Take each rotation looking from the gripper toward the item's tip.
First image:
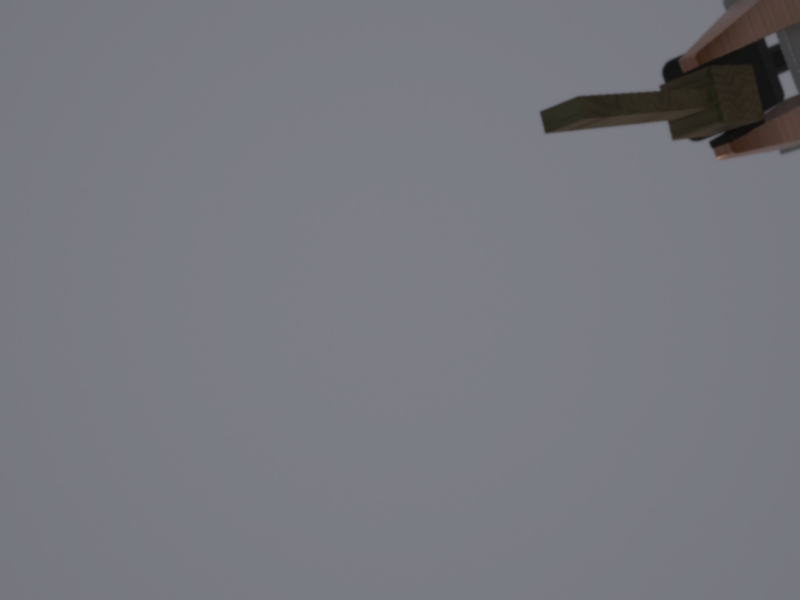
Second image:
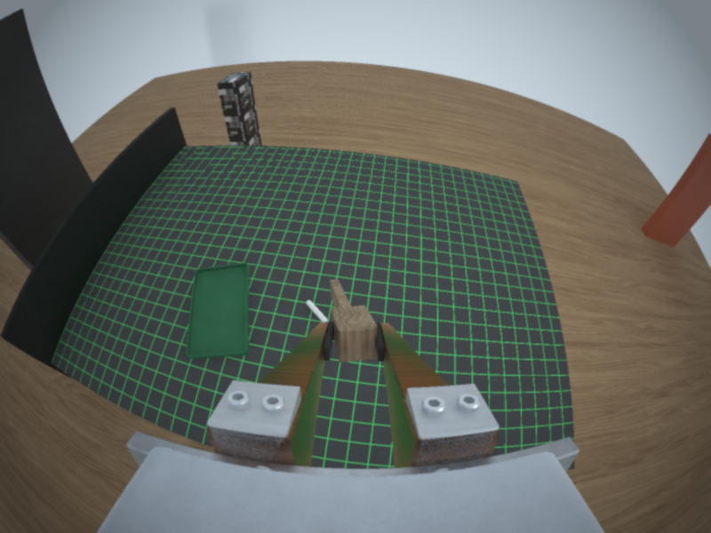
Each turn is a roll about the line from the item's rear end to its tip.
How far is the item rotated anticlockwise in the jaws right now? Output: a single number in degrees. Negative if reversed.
3
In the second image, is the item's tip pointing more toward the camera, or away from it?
away
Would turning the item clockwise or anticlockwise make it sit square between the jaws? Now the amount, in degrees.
clockwise, 3°
